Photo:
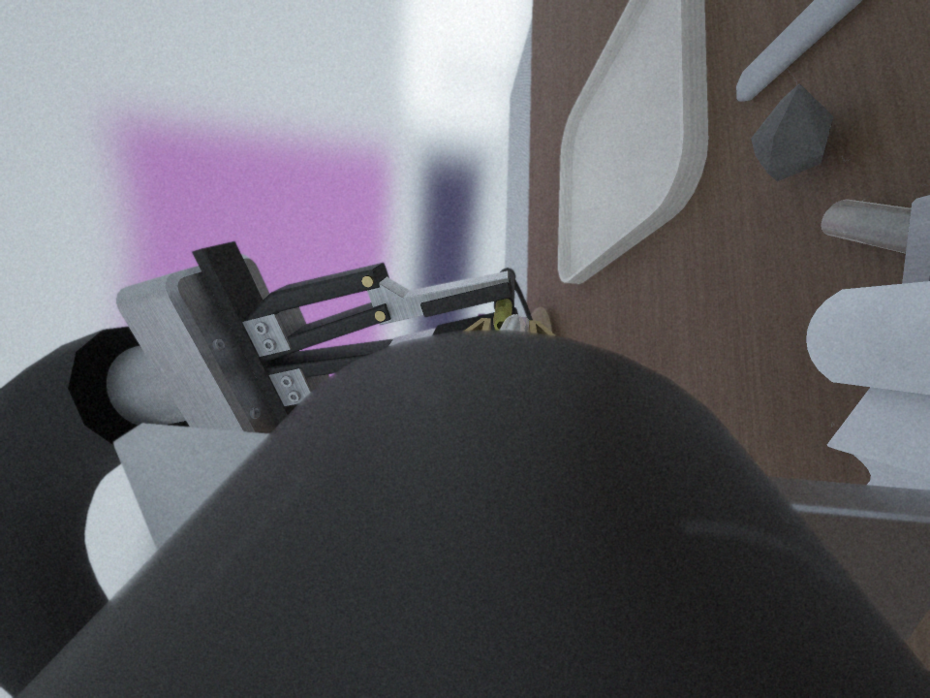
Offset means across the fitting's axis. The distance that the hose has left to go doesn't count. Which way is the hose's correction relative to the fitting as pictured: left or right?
Left

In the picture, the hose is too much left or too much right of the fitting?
Too much right

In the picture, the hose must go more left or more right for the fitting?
More left
